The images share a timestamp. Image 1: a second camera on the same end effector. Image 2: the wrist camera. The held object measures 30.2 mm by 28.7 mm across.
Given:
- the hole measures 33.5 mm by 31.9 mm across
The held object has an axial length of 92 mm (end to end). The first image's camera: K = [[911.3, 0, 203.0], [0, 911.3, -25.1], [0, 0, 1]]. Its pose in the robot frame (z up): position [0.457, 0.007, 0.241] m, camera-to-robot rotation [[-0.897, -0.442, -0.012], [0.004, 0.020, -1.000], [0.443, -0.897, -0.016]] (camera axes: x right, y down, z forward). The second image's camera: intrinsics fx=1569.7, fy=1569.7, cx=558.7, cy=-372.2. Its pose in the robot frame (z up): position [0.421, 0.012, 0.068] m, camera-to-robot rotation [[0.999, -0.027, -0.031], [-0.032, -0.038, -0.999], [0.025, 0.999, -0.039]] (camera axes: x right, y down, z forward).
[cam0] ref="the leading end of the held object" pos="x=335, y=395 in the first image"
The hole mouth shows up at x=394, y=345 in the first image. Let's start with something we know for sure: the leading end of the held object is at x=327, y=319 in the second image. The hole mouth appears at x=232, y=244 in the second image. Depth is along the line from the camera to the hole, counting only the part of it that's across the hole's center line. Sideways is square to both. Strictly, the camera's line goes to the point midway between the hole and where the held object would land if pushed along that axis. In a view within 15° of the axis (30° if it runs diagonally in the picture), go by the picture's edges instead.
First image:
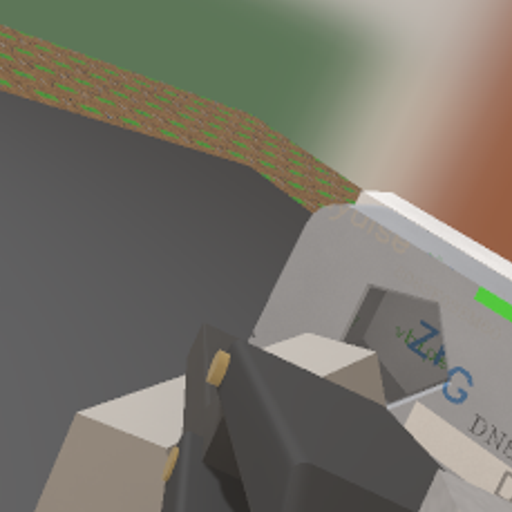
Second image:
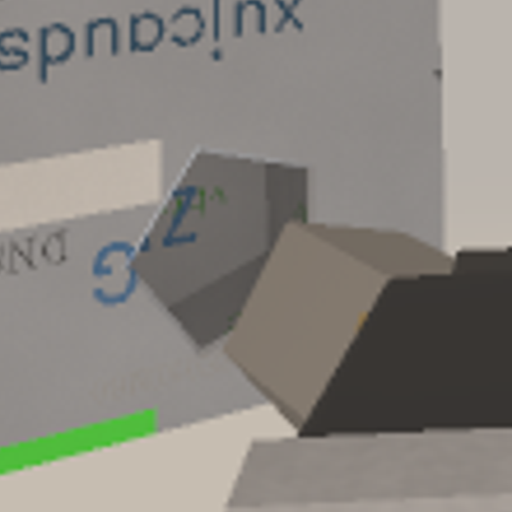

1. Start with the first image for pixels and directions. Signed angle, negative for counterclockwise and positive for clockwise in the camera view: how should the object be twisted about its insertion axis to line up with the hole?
2.0°
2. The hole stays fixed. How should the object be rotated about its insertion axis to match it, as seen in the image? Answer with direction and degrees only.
clockwise 2.0 degrees
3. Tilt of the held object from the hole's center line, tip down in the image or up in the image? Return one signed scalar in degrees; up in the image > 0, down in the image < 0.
0.7
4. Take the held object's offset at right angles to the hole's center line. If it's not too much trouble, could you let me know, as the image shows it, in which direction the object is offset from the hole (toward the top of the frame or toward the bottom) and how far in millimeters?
Toward the bottom of the frame, 5.5 mm
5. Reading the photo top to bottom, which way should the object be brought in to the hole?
Toward the top
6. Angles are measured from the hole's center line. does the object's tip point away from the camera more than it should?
no
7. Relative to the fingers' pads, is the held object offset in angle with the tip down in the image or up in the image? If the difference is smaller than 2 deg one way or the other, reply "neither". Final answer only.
Up
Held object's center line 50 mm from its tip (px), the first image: x=236, y=446
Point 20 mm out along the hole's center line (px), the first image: x=373, y=353
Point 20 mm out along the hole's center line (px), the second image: x=273, y=280
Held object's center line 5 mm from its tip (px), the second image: x=342, y=329
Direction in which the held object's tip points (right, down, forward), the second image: [-0.53, 0.10, 0.84]
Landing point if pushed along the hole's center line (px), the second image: x=213, y=220
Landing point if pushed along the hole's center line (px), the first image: x=397, y=366
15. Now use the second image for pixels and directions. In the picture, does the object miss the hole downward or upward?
It misses upward in the picture.
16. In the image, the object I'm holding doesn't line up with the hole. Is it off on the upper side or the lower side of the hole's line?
upper
